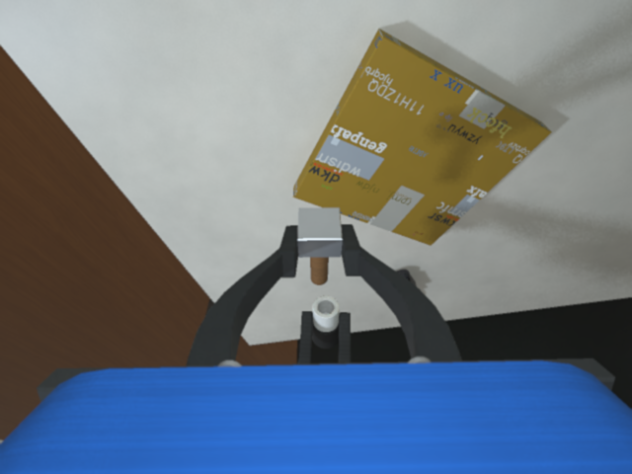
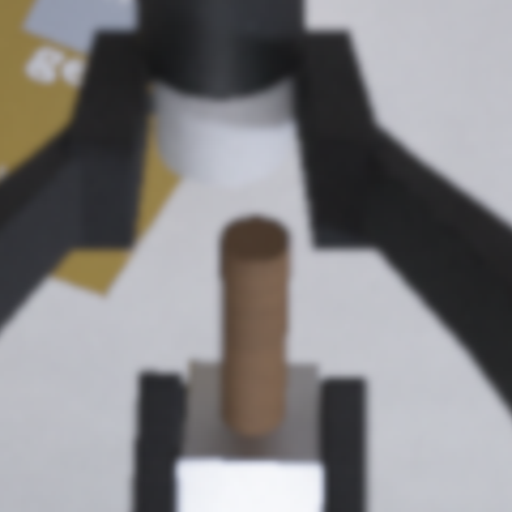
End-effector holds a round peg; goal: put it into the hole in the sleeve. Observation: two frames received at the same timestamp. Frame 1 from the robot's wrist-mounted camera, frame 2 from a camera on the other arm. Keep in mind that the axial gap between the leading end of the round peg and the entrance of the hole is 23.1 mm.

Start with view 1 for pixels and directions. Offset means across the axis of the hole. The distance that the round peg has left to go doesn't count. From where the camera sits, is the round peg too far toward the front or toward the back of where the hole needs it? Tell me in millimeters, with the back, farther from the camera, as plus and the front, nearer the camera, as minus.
+4 mm

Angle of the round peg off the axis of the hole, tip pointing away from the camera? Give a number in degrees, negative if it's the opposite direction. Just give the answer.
7

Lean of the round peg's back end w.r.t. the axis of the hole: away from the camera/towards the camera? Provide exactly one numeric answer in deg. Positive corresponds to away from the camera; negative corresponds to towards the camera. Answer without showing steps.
-7
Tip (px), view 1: (319, 277)
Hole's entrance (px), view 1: (325, 306)
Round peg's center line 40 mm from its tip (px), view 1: (319, 234)
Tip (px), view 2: (255, 238)
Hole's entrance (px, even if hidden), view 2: (223, 139)
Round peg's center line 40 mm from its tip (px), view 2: (251, 432)
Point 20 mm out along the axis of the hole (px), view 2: (226, 244)
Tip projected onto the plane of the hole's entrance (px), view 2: (255, 118)
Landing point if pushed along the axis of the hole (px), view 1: (319, 301)
